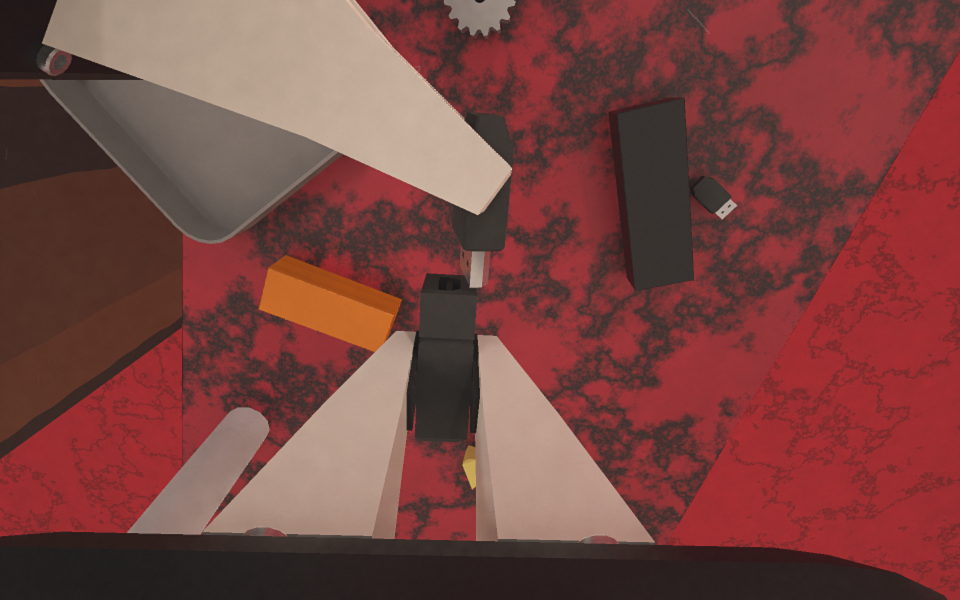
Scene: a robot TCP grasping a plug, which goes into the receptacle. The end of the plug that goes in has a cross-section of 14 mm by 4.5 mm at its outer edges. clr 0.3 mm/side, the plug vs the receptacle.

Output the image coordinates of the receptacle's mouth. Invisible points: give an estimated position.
(449, 283)
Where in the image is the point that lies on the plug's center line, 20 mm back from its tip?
(480, 189)
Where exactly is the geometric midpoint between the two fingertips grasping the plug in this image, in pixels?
(489, 179)
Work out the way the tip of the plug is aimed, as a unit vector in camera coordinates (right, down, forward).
[-0.07, 0.91, 0.41]
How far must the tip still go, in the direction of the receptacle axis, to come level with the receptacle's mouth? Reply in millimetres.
2.5 mm
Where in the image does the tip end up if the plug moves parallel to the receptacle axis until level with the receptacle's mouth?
(473, 286)
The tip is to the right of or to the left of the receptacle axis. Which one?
right
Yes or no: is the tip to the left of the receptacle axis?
no
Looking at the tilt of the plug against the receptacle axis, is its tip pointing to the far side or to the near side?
far side
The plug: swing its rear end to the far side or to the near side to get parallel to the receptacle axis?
far side
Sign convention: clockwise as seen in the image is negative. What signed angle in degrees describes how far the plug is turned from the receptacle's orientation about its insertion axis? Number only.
9
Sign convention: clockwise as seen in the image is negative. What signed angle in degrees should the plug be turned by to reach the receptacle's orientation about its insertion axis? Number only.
-9
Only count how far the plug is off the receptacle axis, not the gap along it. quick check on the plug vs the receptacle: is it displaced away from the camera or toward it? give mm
toward the camera, 1.9 mm
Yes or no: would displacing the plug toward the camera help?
No
